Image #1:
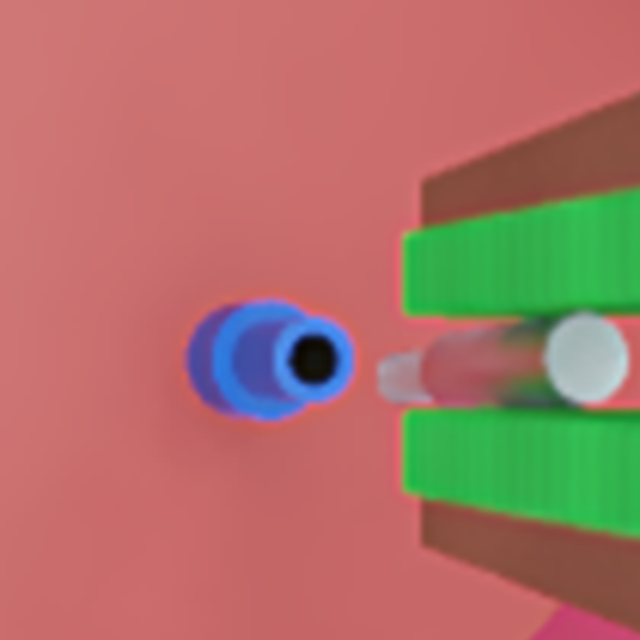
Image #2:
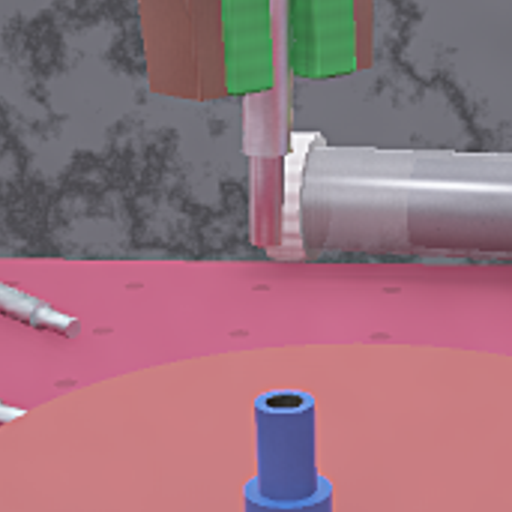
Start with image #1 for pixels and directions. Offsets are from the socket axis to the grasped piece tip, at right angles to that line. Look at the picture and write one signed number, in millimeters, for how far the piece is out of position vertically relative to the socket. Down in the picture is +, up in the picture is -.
+2 mm
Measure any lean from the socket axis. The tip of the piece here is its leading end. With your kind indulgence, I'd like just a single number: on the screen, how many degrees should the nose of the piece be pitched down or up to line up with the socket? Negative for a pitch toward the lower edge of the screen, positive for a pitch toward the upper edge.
+3°
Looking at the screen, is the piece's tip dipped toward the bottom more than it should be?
Yes
